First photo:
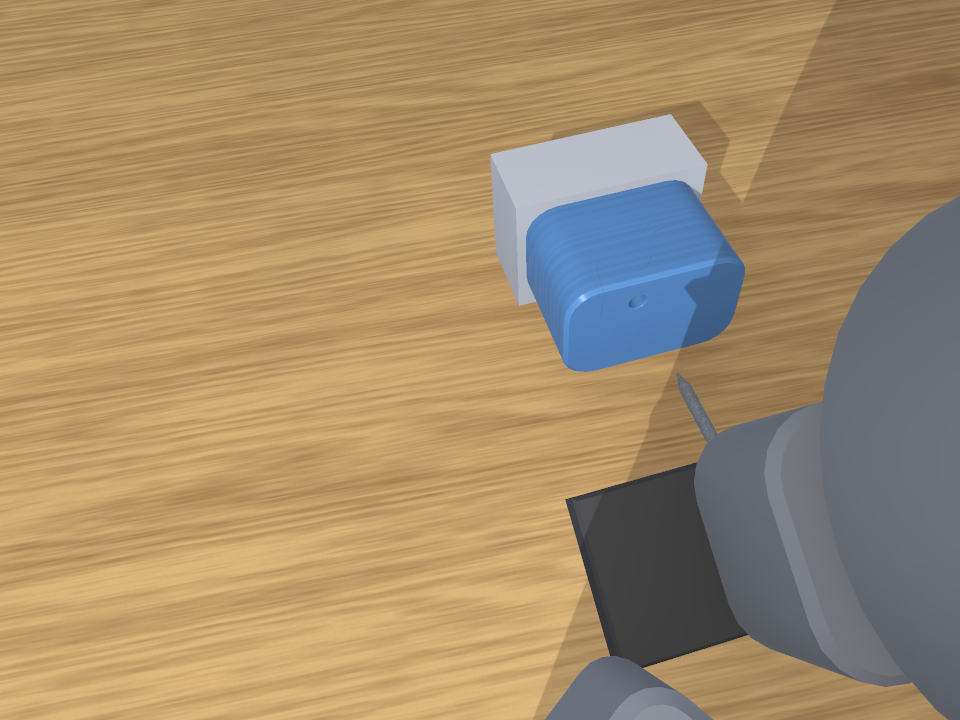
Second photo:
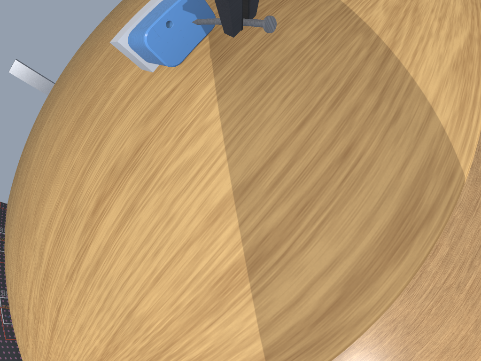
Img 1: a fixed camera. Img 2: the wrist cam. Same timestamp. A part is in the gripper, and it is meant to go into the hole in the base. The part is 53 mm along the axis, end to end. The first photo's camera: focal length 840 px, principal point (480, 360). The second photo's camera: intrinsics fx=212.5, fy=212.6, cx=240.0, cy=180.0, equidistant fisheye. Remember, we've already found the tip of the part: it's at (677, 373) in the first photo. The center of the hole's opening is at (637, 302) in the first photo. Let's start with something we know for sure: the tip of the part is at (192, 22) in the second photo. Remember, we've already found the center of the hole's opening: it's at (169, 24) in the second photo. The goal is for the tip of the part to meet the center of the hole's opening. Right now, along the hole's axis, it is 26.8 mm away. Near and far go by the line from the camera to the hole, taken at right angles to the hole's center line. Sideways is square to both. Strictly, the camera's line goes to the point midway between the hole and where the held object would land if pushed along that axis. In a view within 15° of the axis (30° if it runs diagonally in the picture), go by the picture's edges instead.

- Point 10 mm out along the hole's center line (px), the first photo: (651, 327)
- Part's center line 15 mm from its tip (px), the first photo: (701, 419)
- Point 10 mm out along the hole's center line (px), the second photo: (177, 23)
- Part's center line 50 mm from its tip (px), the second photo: (264, 23)
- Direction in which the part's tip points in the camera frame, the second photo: [-0.71, -0.51, 0.49]
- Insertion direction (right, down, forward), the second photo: [-0.71, -0.50, 0.50]
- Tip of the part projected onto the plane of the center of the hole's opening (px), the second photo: (169, 24)
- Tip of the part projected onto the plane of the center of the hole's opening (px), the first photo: (637, 302)
